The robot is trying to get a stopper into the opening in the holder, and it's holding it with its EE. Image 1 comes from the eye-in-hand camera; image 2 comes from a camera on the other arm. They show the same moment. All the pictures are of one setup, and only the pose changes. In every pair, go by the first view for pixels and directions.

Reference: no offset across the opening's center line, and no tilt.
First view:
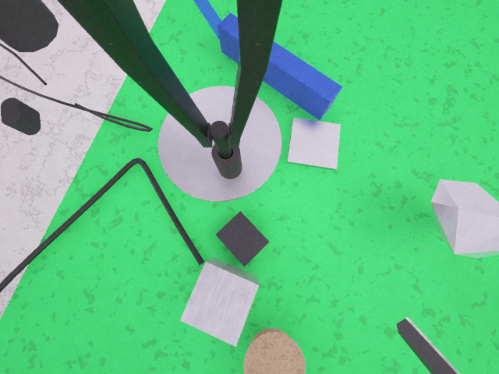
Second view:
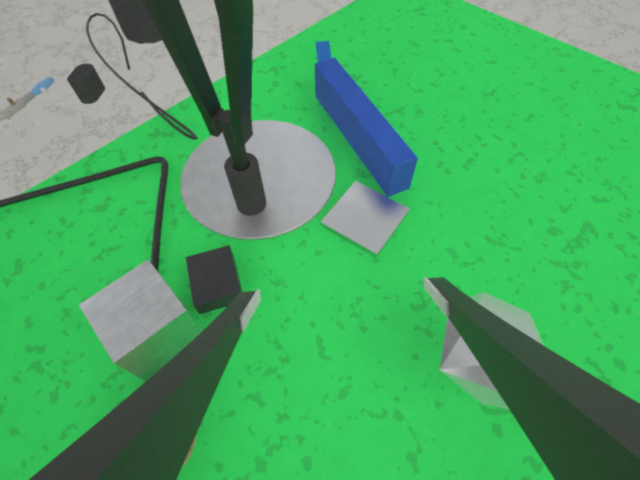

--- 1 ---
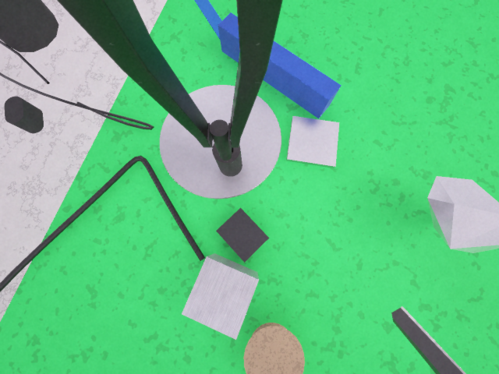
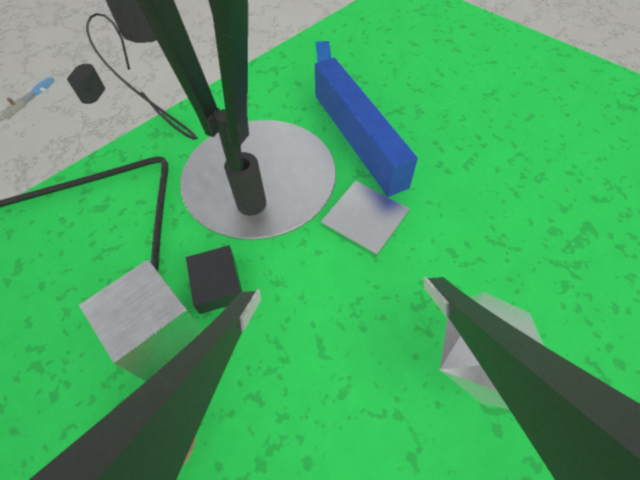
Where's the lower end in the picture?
(225, 155)
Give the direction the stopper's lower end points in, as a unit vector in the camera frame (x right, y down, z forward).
[0.01, 0.31, 0.95]
